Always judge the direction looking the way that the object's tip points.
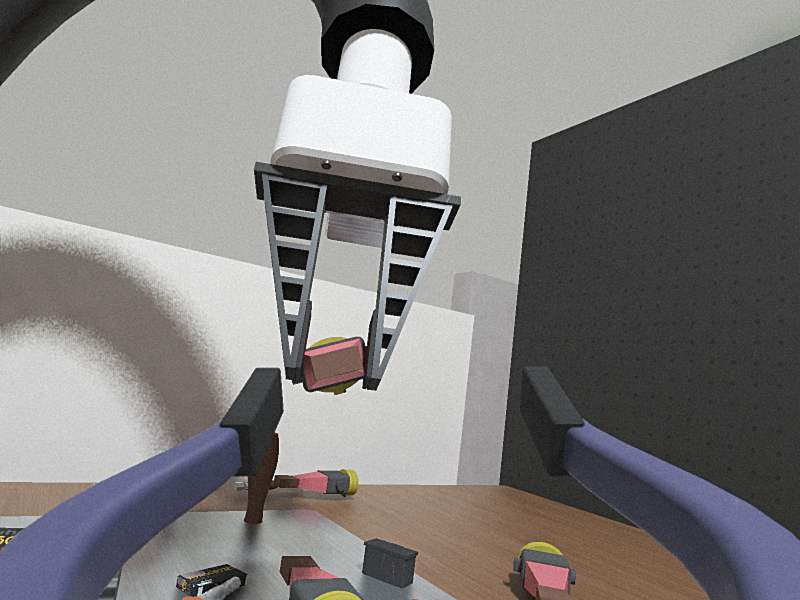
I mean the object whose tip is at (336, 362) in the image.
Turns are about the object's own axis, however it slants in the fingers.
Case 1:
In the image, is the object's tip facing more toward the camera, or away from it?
toward

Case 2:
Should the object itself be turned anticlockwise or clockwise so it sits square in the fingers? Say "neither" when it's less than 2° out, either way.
anticlockwise
